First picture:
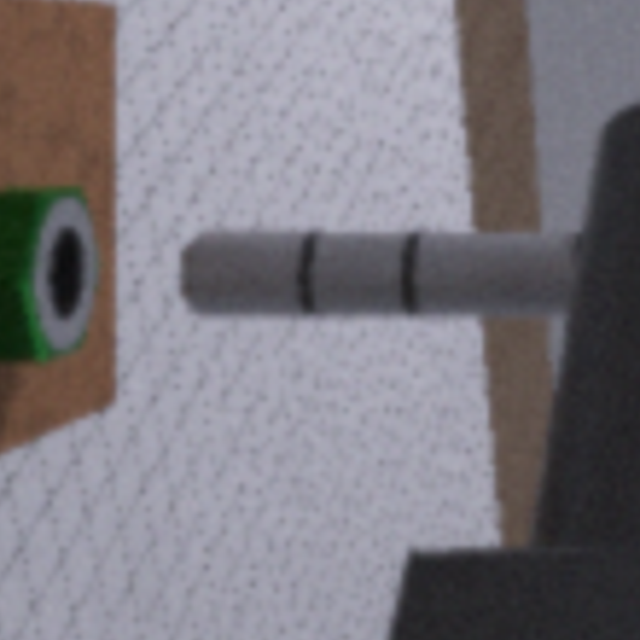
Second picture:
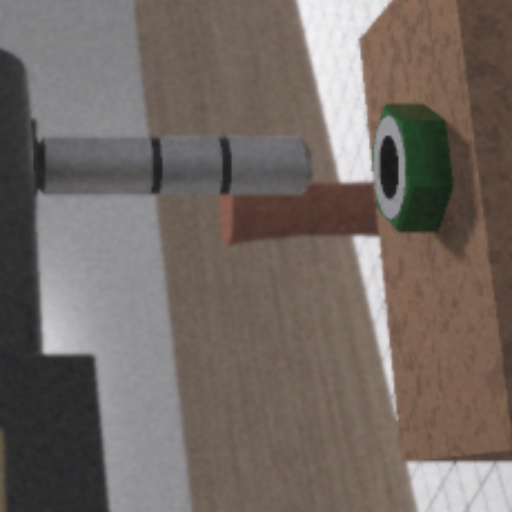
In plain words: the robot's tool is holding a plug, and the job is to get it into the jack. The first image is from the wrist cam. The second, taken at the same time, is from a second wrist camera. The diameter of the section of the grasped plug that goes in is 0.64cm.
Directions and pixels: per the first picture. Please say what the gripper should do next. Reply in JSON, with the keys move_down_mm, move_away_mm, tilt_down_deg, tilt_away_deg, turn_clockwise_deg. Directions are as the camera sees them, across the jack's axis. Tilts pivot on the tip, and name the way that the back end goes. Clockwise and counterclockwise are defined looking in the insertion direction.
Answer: {"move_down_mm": 0.0, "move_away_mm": -0.1, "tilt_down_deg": 0, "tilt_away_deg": 0, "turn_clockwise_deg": 0}
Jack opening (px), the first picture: (66, 273)
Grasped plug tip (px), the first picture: (188, 273)
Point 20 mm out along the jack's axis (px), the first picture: (335, 273)
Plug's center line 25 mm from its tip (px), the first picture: (523, 273)
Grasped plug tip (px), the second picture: (307, 166)
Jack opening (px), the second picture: (389, 167)
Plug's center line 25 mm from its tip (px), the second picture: (80, 165)
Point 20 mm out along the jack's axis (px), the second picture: (208, 167)
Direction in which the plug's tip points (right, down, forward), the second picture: [1.00, 0.00, 0.02]
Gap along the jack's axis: 9.1 mm
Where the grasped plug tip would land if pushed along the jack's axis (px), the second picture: (389, 166)
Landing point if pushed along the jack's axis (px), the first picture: (66, 273)
